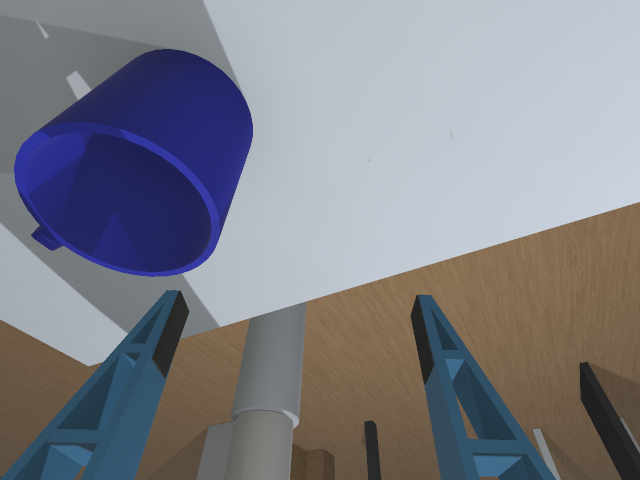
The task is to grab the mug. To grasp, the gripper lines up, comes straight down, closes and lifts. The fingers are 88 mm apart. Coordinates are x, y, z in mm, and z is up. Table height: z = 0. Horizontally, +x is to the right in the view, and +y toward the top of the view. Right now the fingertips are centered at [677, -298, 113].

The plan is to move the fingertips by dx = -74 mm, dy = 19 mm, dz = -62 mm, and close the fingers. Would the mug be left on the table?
No

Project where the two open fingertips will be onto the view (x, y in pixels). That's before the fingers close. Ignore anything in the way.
[60, 170] and [242, 172]
